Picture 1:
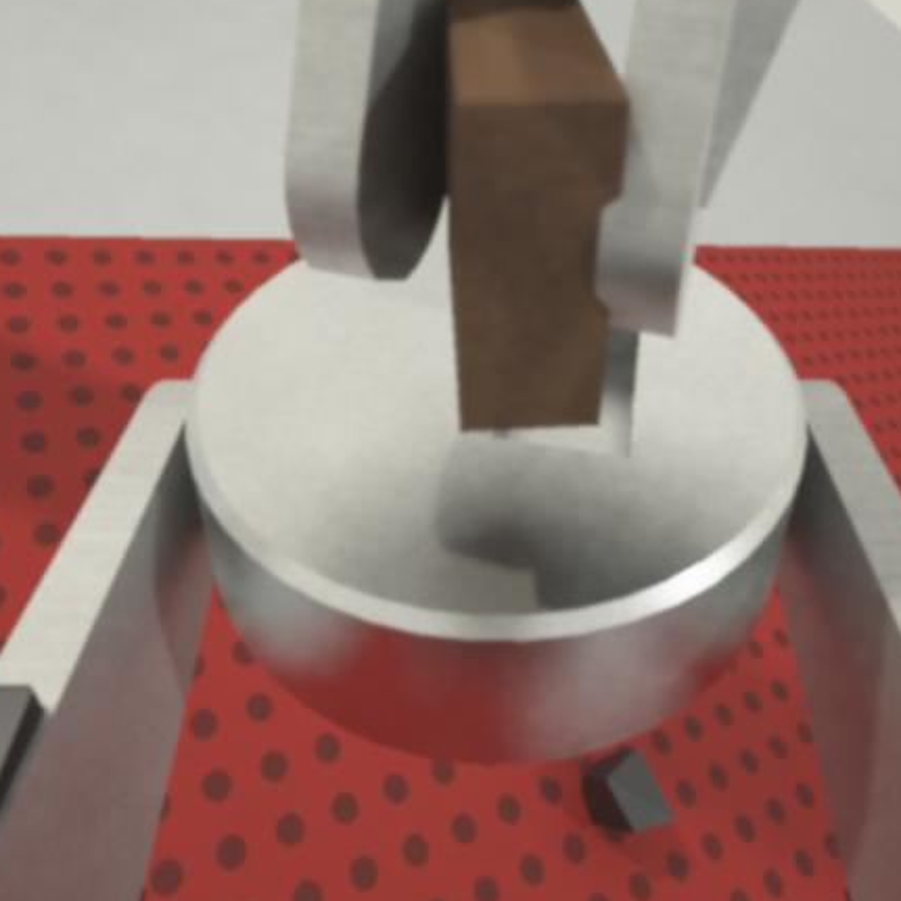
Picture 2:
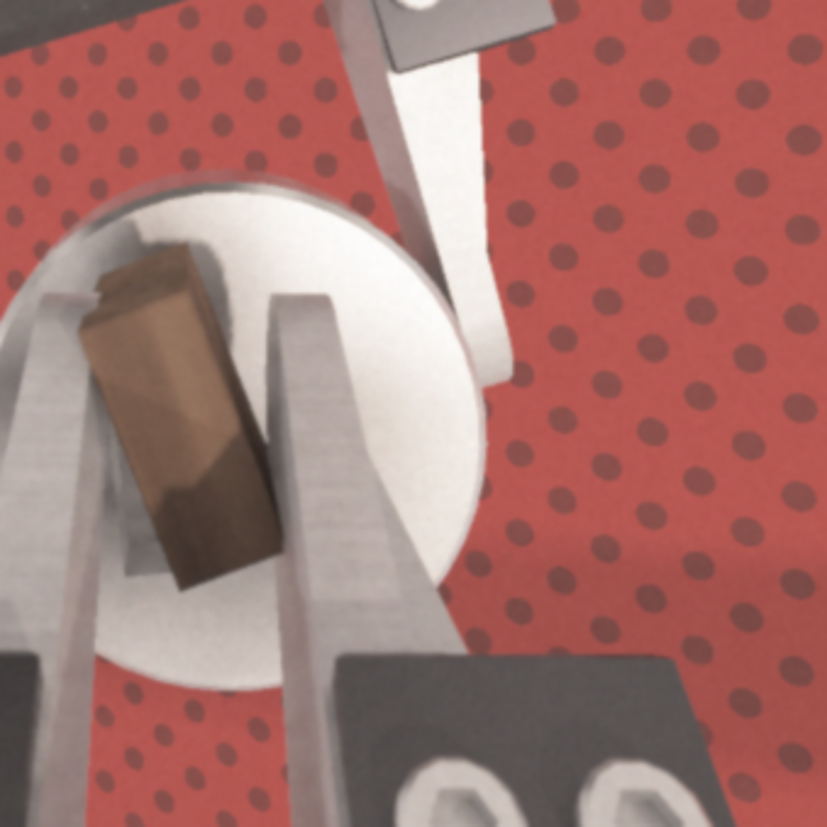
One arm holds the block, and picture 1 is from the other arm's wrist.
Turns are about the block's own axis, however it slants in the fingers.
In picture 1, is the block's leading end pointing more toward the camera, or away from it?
Away
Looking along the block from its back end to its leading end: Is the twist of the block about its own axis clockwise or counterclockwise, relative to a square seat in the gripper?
Counterclockwise
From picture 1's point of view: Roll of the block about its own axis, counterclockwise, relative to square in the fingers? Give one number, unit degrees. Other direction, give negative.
21
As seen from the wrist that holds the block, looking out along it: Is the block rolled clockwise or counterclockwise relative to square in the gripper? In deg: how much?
Counterclockwise, 21°
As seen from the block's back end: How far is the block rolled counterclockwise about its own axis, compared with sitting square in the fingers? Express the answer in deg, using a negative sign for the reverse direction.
21
